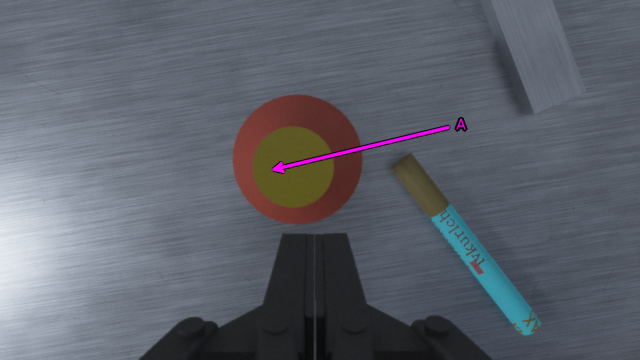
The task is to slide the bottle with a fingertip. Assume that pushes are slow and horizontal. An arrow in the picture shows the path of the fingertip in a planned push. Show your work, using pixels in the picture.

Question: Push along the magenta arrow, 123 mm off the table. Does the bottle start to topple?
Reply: Center of mass: (300, 156)
Path: (448, 127) to (274, 169)
The push is 123 mm up, and the edge of the base is 28 mm past the center of mass.
Tipping takes table friction over about 0.2, and most tables have more.
Answer: Yes
